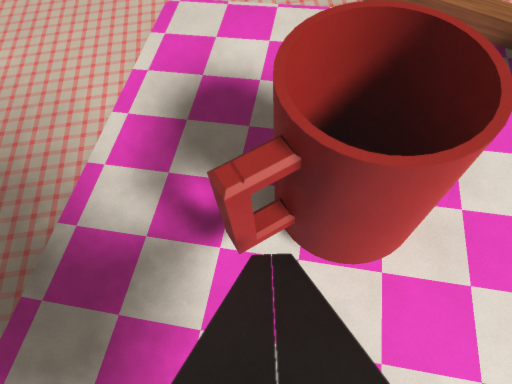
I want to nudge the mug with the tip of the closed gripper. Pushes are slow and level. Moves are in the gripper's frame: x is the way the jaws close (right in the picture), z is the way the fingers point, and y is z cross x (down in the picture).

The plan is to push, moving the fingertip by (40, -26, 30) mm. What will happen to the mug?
It slides, and turns counterclockwise by about 25° (seen from above).

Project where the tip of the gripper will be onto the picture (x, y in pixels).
(370, 156)

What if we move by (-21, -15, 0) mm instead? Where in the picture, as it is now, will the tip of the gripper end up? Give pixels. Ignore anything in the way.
(204, 221)
